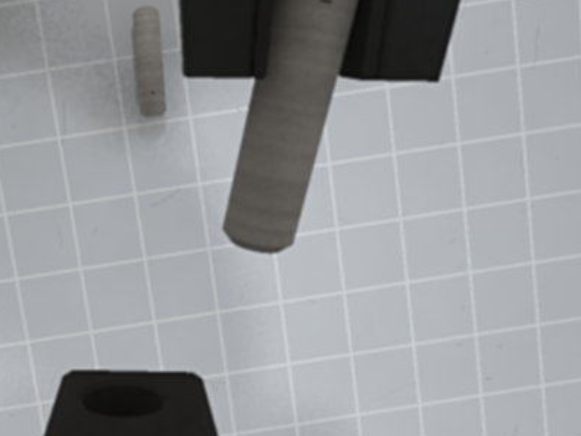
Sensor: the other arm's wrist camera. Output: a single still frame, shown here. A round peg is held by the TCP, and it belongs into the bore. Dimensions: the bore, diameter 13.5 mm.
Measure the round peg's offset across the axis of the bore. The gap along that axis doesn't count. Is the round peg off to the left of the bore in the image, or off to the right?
It's off to the right.
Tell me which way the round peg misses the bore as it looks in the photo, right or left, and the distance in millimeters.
Right, 20.5 millimeters
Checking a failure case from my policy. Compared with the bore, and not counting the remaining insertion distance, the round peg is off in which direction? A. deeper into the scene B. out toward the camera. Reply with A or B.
A
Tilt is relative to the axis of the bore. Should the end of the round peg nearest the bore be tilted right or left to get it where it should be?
right
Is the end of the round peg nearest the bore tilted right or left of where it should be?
left
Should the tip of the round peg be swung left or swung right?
It should be swung right.
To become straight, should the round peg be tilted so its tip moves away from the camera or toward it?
It should be tilted so its tip moves toward the camera.
